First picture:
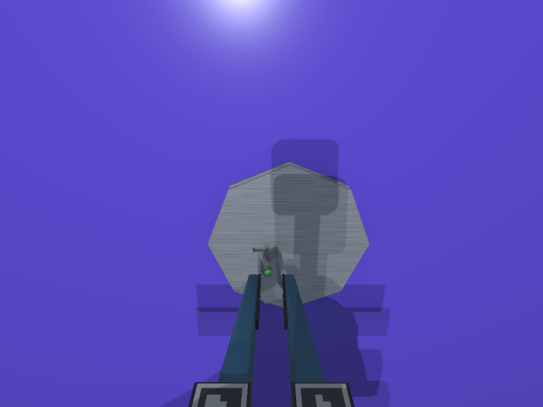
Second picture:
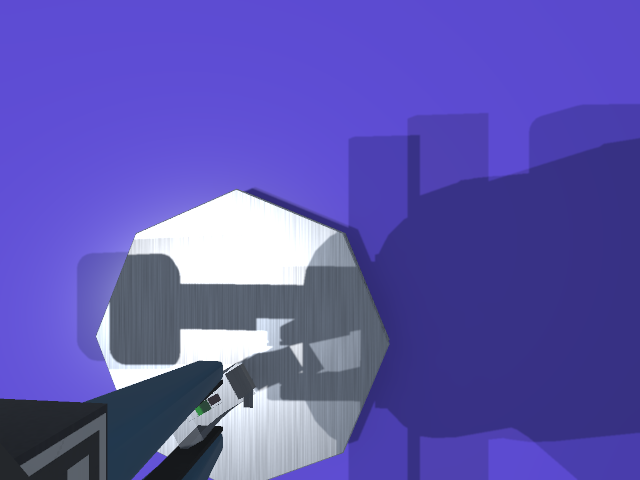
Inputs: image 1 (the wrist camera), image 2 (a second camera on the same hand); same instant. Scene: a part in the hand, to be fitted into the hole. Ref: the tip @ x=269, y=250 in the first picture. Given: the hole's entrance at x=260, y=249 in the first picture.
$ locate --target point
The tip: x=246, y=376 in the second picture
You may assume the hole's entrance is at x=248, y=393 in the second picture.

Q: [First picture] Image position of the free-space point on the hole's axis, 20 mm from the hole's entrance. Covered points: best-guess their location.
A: x=259, y=268

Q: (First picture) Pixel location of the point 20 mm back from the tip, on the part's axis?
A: x=270, y=267

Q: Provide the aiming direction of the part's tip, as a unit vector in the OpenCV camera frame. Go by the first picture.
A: [-0.02, -0.31, 0.95]

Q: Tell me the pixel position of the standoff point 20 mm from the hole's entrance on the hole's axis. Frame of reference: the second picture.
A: x=229, y=414

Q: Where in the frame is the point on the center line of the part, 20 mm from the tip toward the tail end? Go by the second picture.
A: x=222, y=394

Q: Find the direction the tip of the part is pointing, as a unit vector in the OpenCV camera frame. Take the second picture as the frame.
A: [0.19, 0.02, 0.98]

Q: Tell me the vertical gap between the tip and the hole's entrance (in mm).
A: 1.4

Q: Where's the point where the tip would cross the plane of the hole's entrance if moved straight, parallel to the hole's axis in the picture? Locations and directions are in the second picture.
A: x=247, y=375

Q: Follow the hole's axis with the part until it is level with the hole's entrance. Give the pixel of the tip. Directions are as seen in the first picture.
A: x=269, y=249

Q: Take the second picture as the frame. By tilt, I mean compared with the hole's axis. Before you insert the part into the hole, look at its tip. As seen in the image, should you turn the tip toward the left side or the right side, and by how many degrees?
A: The left side, 4 degrees

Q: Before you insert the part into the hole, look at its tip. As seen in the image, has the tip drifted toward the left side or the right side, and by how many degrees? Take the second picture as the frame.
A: The right side, 4 degrees

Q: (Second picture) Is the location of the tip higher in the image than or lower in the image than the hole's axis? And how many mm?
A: 5.7 mm higher

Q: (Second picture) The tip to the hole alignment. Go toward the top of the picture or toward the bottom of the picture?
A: down

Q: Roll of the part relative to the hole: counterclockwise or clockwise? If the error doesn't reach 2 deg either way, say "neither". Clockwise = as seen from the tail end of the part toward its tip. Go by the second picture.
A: counterclockwise

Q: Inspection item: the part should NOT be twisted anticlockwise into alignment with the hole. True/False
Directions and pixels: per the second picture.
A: True

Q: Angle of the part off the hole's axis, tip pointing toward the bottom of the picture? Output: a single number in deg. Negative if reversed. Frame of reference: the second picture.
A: 1

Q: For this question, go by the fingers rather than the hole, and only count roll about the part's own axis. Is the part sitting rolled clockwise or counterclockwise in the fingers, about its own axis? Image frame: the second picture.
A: counterclockwise
